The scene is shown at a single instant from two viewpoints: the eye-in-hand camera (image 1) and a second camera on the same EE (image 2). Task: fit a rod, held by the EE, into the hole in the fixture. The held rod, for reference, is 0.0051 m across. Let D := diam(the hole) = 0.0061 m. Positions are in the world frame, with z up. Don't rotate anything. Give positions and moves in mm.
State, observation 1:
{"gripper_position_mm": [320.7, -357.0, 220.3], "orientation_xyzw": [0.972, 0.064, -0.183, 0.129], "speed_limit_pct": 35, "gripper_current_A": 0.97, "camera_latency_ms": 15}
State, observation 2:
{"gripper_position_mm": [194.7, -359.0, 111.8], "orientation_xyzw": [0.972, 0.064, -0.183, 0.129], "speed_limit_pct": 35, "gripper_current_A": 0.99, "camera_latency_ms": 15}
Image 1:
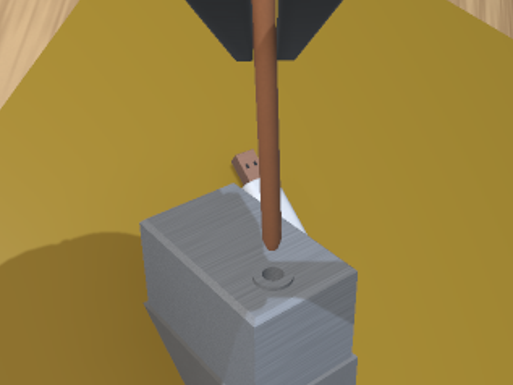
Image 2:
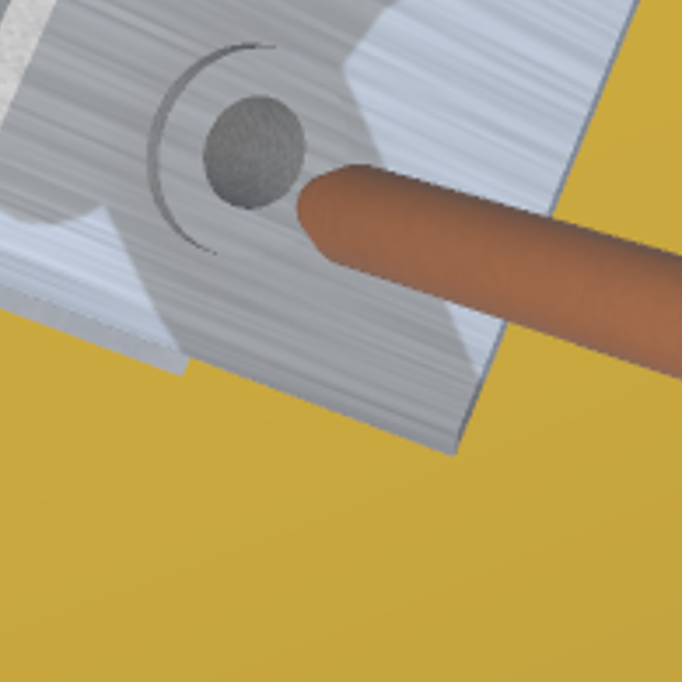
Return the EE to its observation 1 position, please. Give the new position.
[320.7, -357.0, 220.3]
